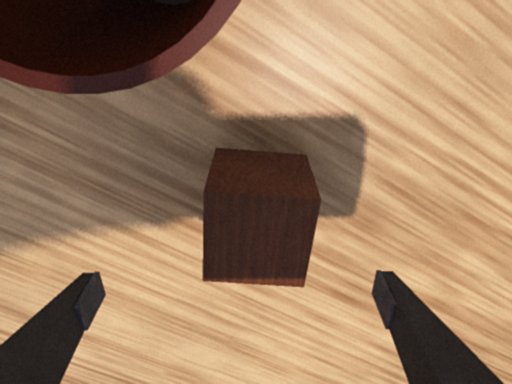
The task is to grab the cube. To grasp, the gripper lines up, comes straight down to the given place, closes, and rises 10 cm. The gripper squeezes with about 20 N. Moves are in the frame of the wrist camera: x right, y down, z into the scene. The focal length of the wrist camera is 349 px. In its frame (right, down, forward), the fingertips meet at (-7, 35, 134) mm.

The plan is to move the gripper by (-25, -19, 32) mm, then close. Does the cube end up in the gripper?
No

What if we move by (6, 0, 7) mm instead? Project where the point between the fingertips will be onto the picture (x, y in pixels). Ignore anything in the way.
(253, 277)

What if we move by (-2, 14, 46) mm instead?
(238, 286)
